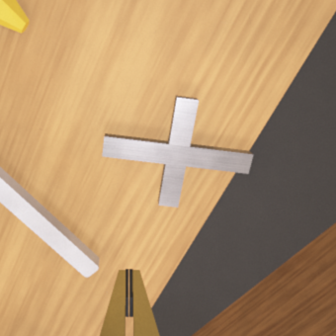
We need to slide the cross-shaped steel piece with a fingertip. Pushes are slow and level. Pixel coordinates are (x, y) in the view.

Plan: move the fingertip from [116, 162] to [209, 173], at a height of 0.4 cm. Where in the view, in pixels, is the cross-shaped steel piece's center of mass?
[176, 153]

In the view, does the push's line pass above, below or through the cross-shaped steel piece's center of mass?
Below it

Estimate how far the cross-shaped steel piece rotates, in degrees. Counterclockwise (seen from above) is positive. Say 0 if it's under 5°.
32
